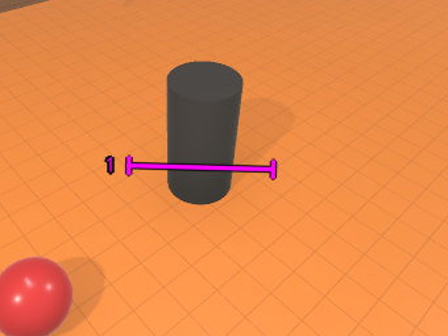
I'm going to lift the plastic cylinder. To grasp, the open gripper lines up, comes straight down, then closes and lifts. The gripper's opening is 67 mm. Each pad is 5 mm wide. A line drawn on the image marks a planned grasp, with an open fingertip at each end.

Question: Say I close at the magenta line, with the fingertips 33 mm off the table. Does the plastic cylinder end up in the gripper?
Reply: No.
